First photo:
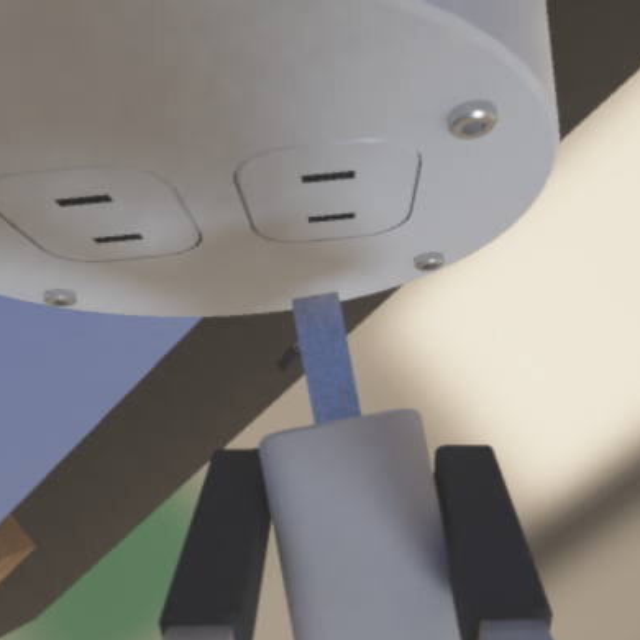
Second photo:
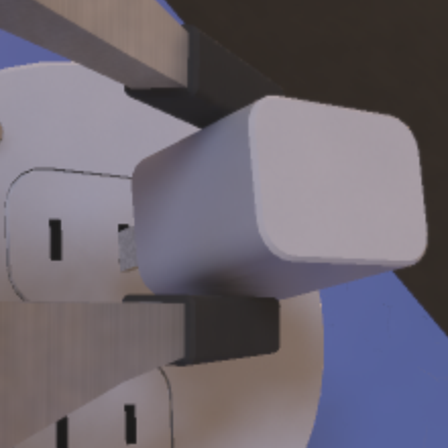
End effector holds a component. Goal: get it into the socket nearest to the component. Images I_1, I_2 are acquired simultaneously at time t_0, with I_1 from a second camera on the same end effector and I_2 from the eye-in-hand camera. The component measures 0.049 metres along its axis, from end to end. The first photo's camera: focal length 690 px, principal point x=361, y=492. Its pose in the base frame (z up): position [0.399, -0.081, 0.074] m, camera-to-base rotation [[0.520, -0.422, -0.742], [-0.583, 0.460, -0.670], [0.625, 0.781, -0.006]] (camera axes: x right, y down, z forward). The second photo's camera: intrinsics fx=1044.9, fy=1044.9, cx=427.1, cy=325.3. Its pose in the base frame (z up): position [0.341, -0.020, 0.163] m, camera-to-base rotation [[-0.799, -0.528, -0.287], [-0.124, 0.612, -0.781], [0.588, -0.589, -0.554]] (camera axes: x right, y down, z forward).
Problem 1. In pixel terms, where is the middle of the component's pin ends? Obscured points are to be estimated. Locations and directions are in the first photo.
x=317, y=311
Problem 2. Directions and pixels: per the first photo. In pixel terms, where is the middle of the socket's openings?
x=330, y=198
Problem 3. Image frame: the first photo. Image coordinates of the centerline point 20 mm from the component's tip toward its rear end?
x=343, y=448
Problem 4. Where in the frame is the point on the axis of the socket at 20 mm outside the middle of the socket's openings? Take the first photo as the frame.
x=344, y=342
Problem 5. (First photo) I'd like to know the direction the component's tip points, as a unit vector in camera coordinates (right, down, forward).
[-0.19, -0.98, 0.06]
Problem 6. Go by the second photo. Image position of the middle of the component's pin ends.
x=158, y=254
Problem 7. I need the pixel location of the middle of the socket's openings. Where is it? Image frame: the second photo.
x=91, y=241
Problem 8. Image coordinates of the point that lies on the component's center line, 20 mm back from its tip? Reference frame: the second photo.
x=225, y=228
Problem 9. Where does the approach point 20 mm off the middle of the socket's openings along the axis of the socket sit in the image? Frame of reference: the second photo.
x=155, y=227
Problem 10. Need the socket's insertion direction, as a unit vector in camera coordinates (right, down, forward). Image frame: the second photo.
[-0.73, 0.06, 0.68]
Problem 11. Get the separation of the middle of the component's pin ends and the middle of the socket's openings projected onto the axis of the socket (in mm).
14.2
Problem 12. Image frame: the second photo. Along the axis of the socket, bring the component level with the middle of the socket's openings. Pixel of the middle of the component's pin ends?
x=112, y=262
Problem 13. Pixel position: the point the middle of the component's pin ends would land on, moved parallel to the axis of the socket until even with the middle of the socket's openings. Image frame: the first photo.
x=307, y=213
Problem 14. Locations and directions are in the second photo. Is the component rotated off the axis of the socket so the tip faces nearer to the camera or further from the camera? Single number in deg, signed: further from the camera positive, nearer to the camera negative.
1.7
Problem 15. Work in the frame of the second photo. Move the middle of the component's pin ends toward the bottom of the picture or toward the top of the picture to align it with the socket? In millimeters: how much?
4.2 mm up
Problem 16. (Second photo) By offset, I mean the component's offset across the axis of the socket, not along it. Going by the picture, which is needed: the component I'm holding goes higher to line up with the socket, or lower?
higher
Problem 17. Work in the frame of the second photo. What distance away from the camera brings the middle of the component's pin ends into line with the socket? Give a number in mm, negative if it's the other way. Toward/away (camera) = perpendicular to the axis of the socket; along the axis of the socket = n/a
-3.1
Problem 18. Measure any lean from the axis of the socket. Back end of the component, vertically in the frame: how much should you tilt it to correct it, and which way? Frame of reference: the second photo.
5.4°, down
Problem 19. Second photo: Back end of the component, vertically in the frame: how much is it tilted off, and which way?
5.4°, up
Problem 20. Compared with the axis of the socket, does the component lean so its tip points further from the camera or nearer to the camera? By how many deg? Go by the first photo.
2.9° further
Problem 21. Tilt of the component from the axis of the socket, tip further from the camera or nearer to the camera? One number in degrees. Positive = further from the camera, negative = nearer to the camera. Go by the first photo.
2.9
